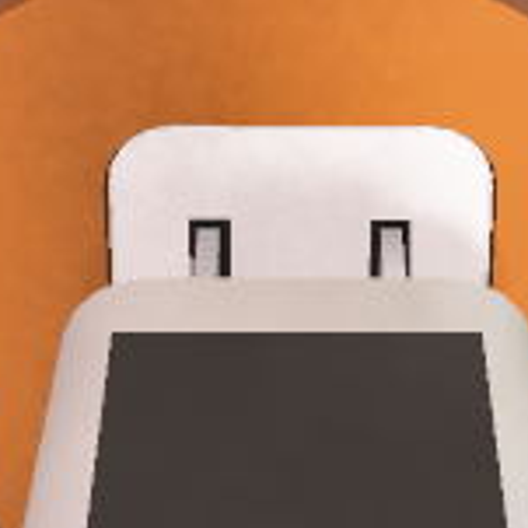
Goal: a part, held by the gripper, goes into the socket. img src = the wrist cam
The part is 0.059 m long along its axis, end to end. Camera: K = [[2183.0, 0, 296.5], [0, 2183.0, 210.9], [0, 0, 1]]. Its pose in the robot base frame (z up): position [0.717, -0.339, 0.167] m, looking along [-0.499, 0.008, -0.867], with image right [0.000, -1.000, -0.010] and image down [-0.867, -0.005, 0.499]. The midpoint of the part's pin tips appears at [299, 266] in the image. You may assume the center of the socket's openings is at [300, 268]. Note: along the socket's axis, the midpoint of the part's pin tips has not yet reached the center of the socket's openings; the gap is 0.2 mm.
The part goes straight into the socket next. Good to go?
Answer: Yes. It's lined up and straight, so guide it straight in.
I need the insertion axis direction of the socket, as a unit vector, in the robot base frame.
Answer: [-0.07, 0.00, -1.00]
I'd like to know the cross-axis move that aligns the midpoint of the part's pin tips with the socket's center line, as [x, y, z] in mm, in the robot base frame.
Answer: [-0.3, 0.0, 0.0]
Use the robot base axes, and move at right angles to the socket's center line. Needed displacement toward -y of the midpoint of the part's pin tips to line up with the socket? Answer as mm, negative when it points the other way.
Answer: 0.0
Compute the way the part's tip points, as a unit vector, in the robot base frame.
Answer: [-0.07, 0.00, -1.00]
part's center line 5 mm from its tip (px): [299, 299]
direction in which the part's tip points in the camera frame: [0.01, -0.44, 0.90]
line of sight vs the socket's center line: 27°
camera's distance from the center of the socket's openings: 15.4 cm
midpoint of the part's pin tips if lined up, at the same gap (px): [300, 269]
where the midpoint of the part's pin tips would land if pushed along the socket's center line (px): [299, 264]
